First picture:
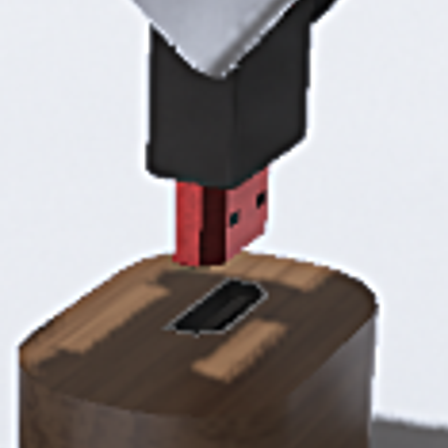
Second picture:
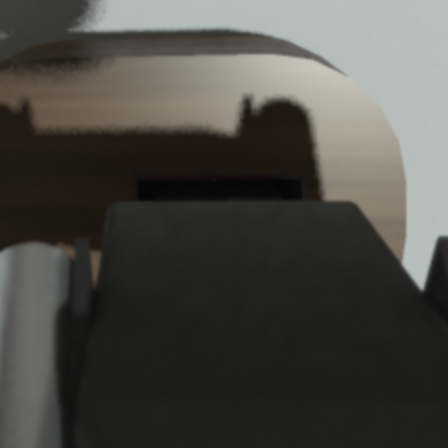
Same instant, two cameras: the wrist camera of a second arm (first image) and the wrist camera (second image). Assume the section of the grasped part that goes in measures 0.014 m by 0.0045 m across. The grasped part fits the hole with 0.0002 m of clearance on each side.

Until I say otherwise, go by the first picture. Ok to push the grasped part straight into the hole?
Yes. It's lined up and straight, so slide it straight in.
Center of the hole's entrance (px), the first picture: (222, 308)
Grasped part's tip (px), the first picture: (225, 245)
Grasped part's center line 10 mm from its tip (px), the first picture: (228, 148)
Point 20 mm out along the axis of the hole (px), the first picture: (229, 114)
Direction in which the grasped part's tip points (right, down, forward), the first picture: [-0.02, 0.94, 0.34]
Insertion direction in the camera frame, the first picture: [-0.02, 0.94, 0.34]
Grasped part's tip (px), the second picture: (224, 227)
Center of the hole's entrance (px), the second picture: (219, 206)
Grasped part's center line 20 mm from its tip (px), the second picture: (245, 313)
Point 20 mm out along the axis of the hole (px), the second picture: (238, 278)
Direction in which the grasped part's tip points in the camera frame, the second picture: [0.10, -0.06, 0.99]
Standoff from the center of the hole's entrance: 6.6 mm
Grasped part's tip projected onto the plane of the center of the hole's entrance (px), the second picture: (219, 207)
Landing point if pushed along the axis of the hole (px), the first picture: (222, 308)
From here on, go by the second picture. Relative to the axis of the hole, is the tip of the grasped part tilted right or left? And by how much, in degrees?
0.2 degrees right
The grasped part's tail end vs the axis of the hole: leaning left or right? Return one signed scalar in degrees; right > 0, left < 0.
-0.2
